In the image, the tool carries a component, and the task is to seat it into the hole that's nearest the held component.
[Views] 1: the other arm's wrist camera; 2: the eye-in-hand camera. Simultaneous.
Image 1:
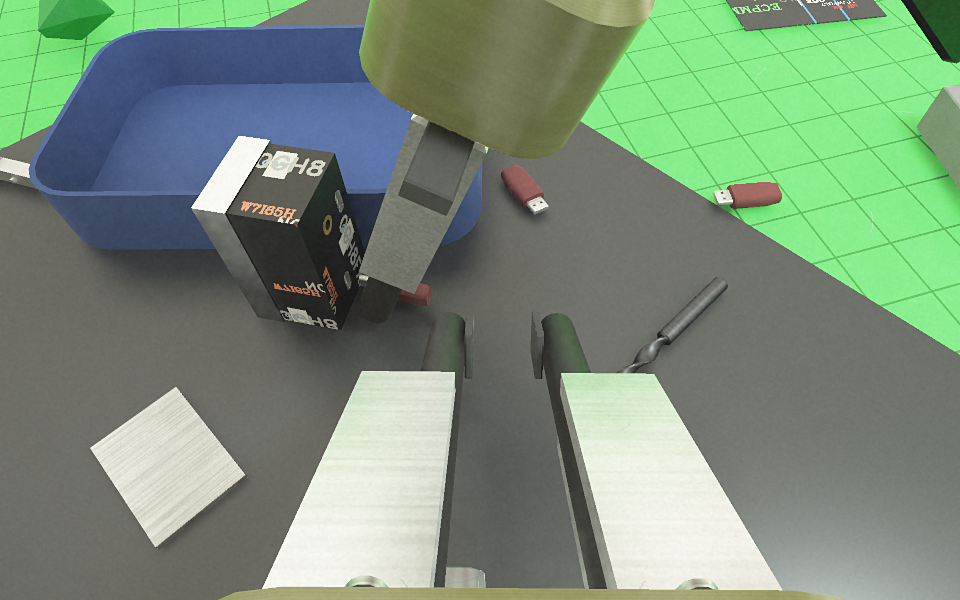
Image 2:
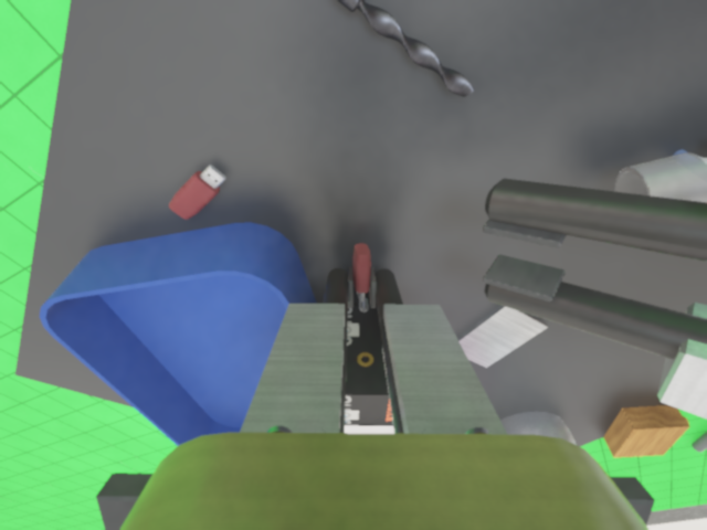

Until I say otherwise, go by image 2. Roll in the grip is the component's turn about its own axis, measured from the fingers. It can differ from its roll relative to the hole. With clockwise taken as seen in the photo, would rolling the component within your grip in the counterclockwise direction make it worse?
Yes
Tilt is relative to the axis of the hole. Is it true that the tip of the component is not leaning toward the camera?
No
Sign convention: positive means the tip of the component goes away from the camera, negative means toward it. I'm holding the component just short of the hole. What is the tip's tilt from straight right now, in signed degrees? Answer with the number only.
-6
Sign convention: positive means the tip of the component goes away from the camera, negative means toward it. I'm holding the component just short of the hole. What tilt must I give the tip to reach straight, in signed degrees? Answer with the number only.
6
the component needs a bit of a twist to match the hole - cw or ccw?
cw
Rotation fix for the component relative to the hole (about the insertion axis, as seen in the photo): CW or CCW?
CW
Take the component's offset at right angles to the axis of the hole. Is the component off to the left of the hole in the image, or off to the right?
It's off to the left.
